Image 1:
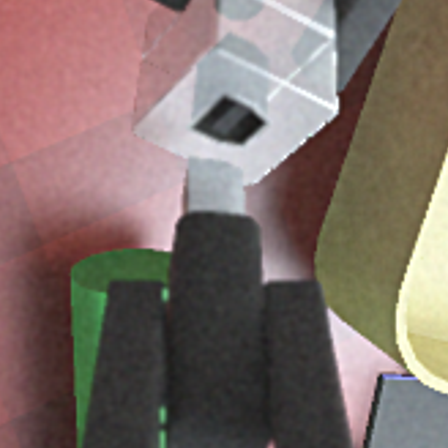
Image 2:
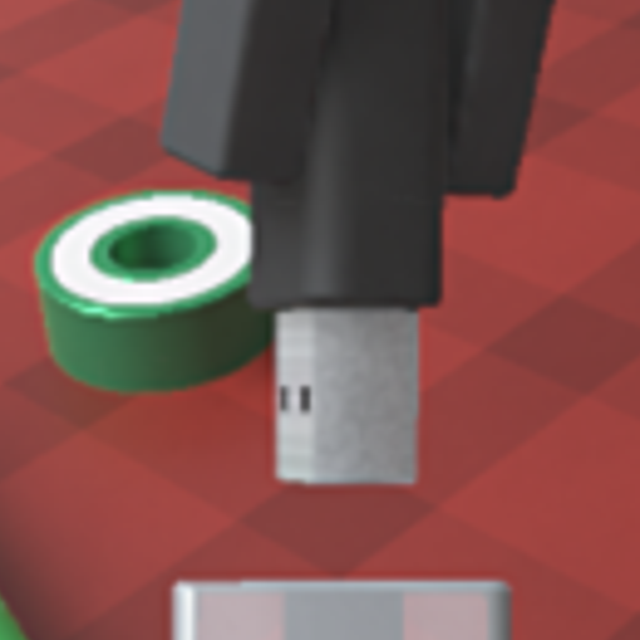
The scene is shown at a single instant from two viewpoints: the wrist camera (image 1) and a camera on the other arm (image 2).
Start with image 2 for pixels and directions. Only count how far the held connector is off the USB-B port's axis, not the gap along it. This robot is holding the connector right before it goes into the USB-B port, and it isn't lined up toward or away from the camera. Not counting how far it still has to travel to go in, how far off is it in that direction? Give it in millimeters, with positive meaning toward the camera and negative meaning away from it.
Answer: -3.7 mm

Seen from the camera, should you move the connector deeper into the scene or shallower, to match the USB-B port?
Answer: Shallower

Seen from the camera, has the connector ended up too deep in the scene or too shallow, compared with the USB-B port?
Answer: Too deep

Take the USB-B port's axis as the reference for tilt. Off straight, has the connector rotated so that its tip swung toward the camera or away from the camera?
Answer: Away from the camera

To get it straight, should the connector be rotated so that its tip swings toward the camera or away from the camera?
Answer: Toward the camera
